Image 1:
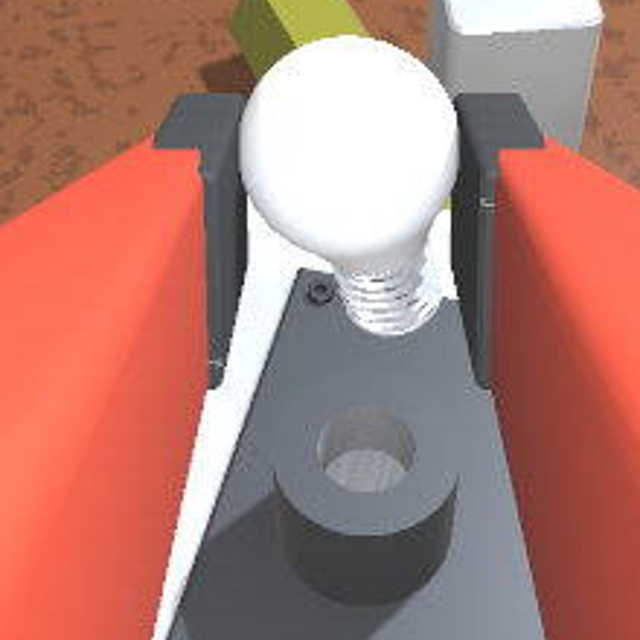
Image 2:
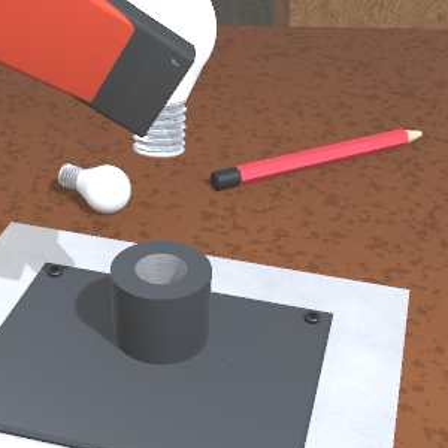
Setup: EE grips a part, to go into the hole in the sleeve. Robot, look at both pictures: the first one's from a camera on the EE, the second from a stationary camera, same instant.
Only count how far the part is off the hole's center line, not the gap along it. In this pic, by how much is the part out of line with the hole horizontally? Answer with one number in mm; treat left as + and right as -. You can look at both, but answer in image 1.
-3 mm
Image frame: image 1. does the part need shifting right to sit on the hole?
no
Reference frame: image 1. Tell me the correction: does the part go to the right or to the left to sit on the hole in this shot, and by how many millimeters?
To the left, 3 millimeters
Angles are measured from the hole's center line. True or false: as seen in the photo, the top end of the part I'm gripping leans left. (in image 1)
True
